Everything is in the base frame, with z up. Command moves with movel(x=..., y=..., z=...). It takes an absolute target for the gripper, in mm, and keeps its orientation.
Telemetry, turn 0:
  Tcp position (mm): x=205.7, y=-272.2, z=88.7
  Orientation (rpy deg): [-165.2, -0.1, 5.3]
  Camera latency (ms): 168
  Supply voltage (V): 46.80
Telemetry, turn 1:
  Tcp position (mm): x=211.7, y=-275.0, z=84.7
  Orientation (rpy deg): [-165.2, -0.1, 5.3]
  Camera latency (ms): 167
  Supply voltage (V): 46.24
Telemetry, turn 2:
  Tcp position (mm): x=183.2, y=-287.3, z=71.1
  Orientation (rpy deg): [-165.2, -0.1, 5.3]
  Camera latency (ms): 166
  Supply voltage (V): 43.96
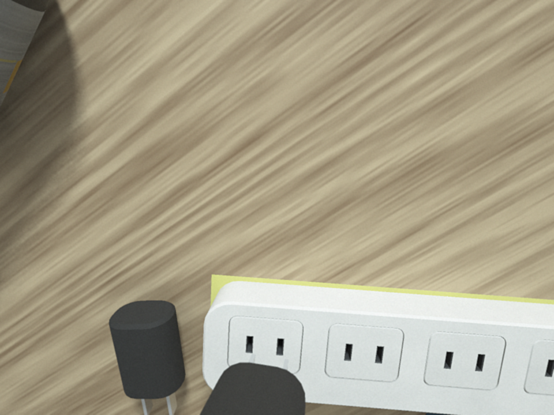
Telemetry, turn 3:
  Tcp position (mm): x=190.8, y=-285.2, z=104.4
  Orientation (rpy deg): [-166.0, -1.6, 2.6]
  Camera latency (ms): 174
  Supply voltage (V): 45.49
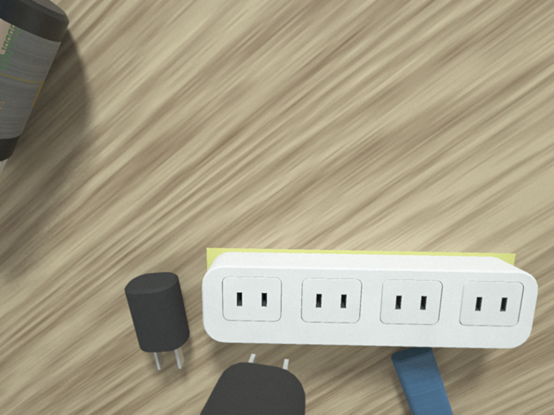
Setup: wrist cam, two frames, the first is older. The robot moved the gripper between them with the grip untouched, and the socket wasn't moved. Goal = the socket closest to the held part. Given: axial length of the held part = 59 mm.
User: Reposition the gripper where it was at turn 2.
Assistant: movel(x=183.2, y=-287.3, z=71.1)
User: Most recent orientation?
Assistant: [-166.0, -1.6, 2.6]
